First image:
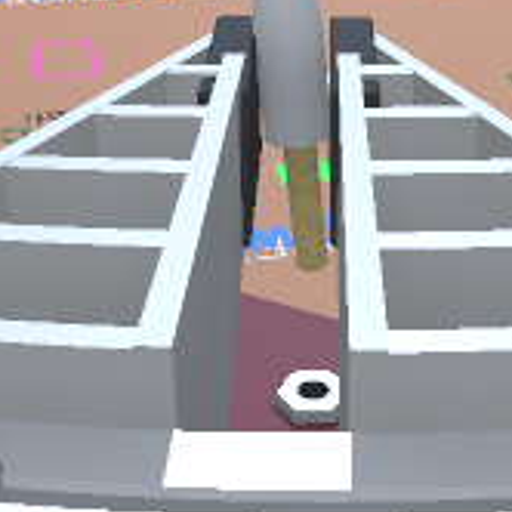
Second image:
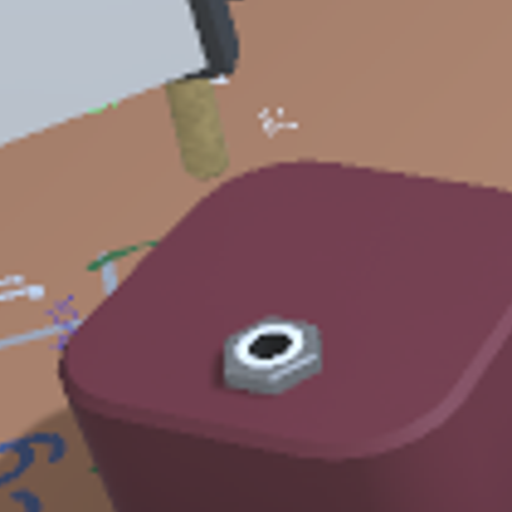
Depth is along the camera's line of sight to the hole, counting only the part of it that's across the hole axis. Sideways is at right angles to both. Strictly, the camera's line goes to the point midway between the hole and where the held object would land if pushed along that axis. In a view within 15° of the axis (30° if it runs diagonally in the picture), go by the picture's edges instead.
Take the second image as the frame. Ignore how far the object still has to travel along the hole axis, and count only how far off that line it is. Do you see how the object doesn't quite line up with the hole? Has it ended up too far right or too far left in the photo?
It's ended up too far left.
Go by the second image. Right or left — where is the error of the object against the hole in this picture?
Left
